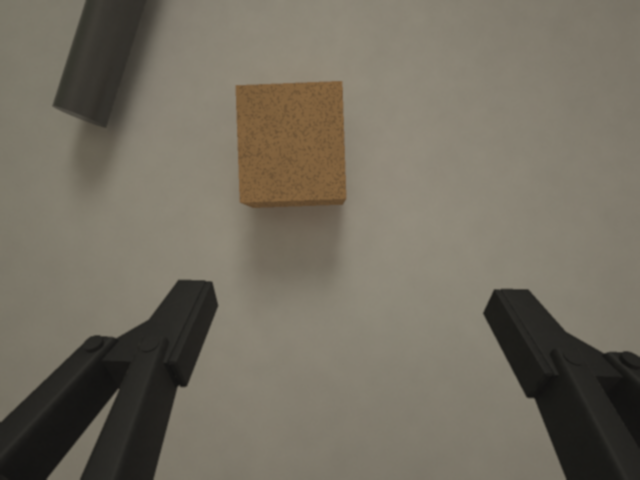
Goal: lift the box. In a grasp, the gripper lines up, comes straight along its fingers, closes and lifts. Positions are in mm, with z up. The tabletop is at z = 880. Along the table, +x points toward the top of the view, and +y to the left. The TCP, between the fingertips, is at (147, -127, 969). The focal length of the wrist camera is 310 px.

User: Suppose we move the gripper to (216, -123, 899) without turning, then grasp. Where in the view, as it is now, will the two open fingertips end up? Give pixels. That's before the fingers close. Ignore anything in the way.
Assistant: (252, 151) and (418, 155)

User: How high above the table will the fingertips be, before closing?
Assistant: 19 mm

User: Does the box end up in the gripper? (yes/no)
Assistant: no

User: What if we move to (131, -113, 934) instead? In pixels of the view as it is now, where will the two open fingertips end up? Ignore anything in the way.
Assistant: (214, 314) and (417, 320)

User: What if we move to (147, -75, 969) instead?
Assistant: (70, 292) and (338, 300)

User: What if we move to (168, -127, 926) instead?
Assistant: (246, 234) and (440, 239)
